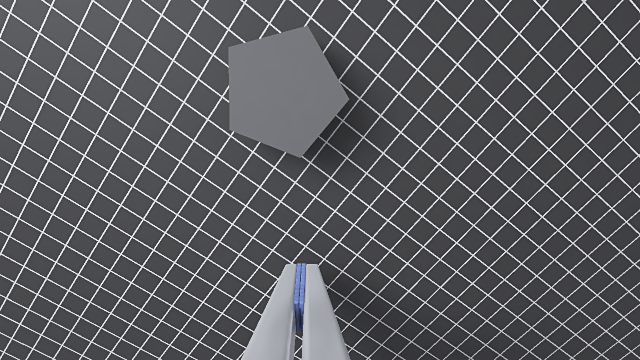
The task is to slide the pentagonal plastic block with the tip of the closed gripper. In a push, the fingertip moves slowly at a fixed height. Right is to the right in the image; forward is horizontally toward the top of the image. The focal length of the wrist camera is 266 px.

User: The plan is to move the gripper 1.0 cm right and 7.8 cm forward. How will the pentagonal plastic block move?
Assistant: It slides, and turns counterclockwise by about 35° (seen from above).
